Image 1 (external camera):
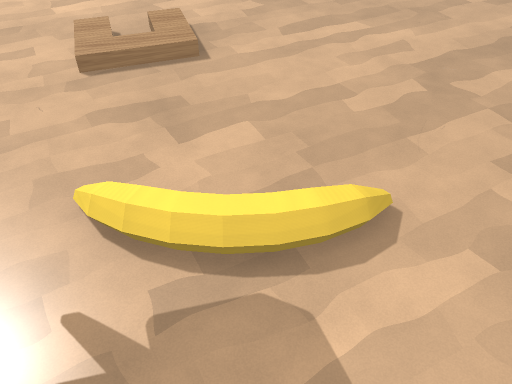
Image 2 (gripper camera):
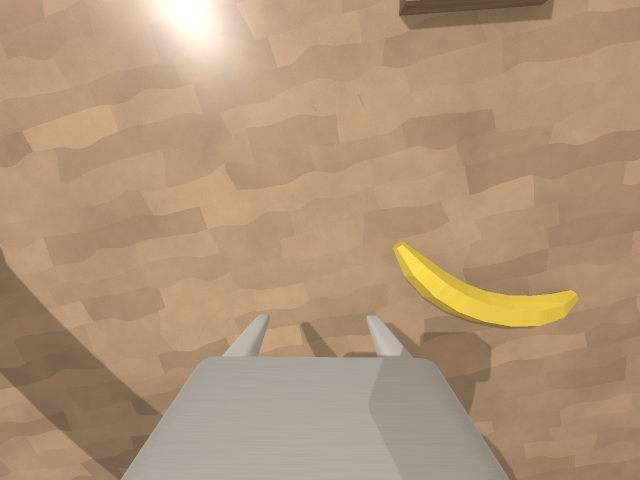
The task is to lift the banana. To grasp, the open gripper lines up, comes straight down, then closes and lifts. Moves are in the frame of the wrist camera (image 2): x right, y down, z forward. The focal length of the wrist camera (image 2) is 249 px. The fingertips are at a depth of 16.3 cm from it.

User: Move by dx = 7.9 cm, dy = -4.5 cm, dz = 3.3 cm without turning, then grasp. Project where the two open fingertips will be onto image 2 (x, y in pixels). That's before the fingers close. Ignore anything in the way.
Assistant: (379, 247) and (459, 248)

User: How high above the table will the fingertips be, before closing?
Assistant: 0.5 cm

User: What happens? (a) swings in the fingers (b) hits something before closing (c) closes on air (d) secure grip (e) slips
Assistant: e

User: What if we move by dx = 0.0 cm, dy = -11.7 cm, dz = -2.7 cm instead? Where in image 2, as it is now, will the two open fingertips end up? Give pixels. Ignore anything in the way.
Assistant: (259, 116) and (375, 118)

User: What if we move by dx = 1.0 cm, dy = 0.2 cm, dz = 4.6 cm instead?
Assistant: (293, 302) and (368, 303)

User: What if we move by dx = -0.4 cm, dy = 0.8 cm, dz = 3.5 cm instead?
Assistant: (273, 314) and (353, 314)

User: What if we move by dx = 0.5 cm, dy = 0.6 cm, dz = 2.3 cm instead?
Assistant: (282, 315) and (367, 316)

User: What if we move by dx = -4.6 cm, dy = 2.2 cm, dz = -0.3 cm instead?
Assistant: (196, 353) and (295, 354)

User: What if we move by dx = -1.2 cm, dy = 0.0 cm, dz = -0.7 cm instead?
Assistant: (248, 320) and (349, 321)

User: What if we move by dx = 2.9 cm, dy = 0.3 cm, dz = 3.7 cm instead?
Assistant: (315, 306) and (393, 307)

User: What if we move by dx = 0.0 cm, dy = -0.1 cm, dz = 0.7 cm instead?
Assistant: (272, 312) and (364, 312)
